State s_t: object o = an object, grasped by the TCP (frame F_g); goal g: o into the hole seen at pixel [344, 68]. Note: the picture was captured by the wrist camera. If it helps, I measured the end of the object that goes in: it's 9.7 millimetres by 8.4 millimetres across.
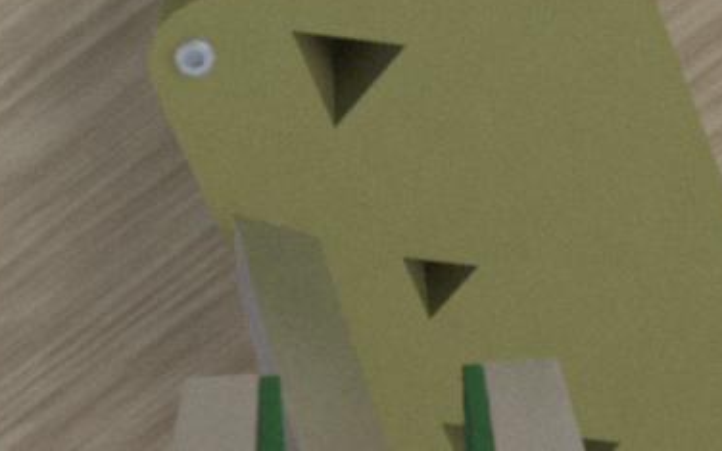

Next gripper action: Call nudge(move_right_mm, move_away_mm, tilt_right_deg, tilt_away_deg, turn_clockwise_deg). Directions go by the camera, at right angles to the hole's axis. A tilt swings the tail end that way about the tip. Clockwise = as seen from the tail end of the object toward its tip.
nudge(8.0, -14.1, -12, -11, -19)

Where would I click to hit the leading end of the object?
[263, 246]

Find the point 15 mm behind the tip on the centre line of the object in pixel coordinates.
[293, 348]

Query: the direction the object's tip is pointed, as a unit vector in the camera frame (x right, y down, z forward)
[-0.25, -0.48, 0.84]

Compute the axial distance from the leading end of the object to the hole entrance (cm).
1.18

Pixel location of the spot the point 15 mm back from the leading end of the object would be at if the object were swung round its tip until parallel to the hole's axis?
[259, 327]

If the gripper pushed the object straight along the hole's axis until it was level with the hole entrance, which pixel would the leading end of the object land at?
[265, 190]
